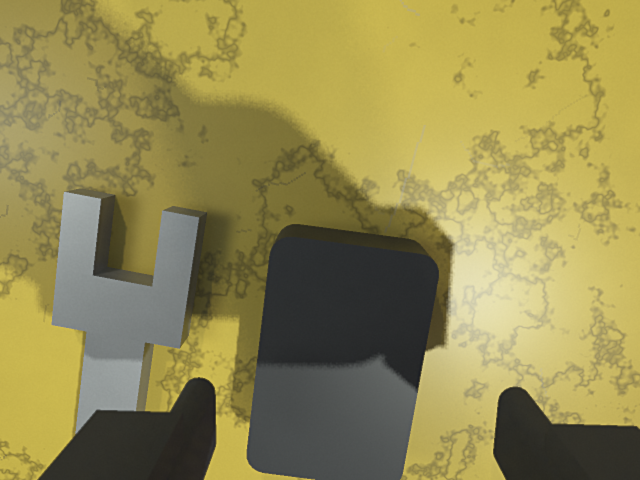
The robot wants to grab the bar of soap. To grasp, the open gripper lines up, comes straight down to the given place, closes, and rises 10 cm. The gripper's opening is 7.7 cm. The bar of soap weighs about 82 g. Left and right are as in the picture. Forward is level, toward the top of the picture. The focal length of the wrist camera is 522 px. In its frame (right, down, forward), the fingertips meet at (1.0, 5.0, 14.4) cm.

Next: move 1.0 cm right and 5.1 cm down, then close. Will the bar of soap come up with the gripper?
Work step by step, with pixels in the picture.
Open fingertips: (272, 345) and (480, 351)
Their height above the table: -0.2 cm
Way in: a finger hits the bar of soap at (258, 344).
Answer: No

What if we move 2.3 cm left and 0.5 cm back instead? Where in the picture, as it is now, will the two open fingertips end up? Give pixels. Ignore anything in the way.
(134, 432) and (411, 440)
